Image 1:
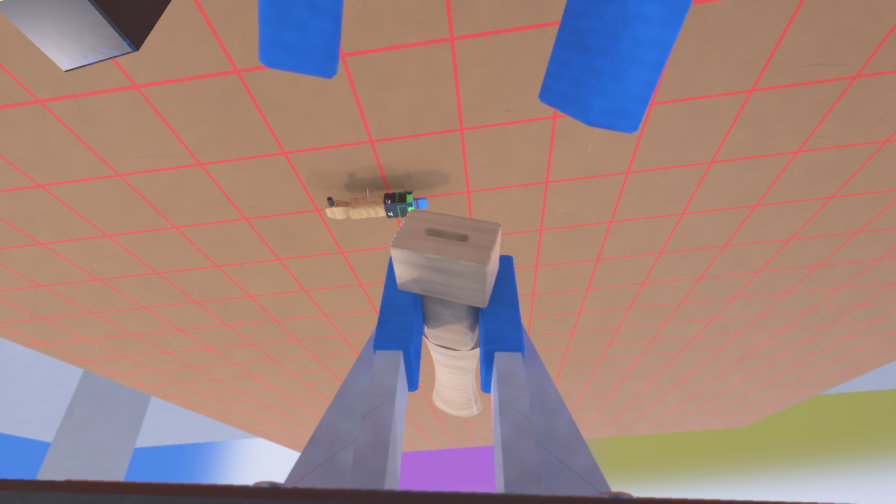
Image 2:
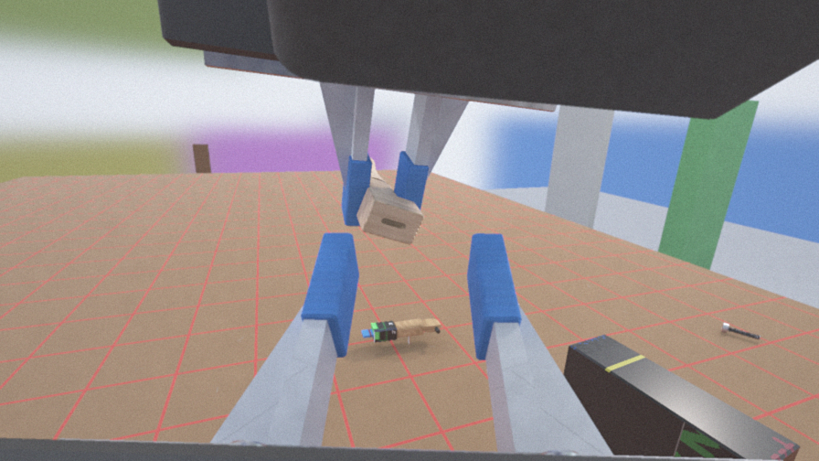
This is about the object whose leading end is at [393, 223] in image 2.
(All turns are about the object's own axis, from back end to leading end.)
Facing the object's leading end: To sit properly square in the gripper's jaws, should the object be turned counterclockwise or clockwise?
Counterclockwise
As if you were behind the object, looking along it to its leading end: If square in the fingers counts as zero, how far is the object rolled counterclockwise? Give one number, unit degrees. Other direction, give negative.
16
